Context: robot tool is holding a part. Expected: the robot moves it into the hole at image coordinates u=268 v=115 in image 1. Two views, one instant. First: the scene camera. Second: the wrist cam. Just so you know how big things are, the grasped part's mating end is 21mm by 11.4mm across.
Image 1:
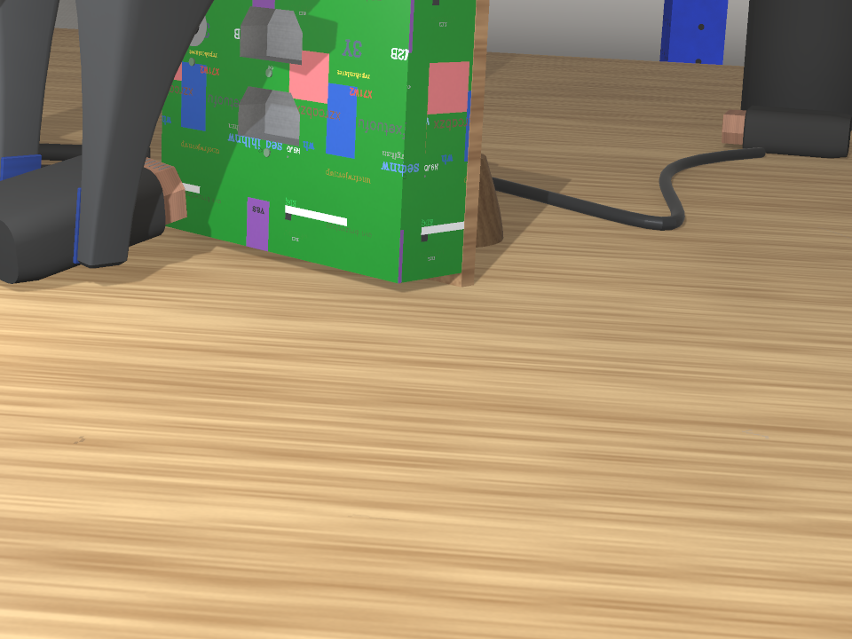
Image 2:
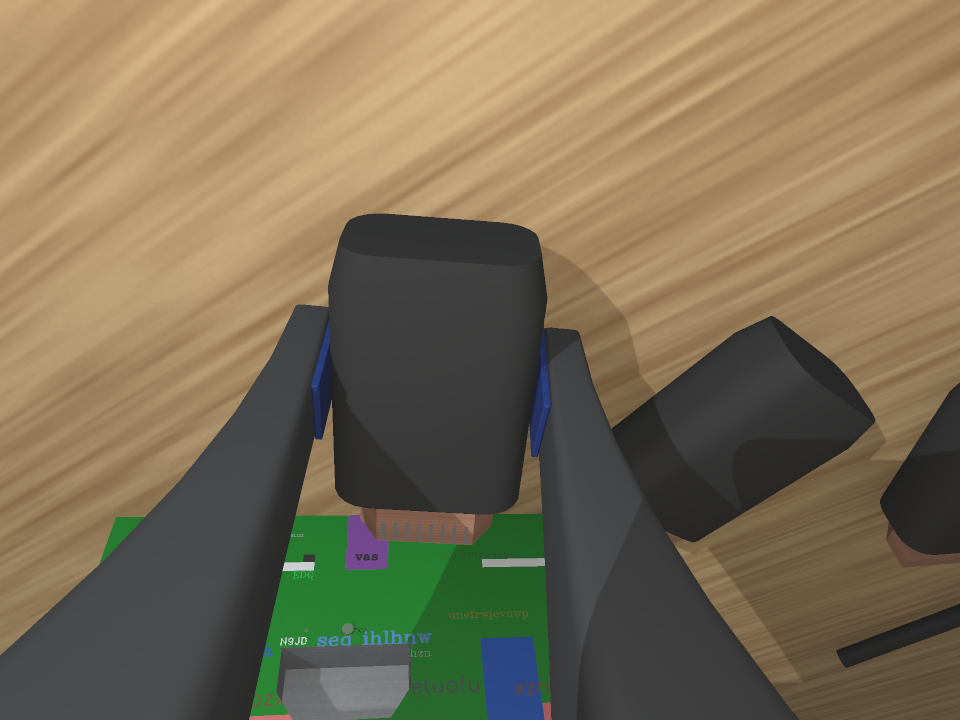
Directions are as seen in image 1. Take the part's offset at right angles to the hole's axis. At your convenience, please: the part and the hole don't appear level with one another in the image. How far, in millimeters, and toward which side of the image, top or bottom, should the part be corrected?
Toward the top, 13.5 mm
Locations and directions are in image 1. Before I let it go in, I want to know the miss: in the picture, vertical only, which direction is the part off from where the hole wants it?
Down
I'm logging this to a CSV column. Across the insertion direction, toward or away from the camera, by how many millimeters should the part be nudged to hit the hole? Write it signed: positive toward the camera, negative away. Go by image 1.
15.0
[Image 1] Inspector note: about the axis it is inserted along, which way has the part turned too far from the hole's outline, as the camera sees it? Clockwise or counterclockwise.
clockwise
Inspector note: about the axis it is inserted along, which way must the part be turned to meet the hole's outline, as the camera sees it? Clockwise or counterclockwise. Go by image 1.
counterclockwise
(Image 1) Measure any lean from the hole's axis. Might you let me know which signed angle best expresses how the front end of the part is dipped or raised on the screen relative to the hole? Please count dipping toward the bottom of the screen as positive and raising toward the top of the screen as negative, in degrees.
-11°
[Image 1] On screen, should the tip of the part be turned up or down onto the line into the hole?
down
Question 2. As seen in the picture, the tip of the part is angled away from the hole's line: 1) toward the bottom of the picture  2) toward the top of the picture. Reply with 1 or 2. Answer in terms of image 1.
2
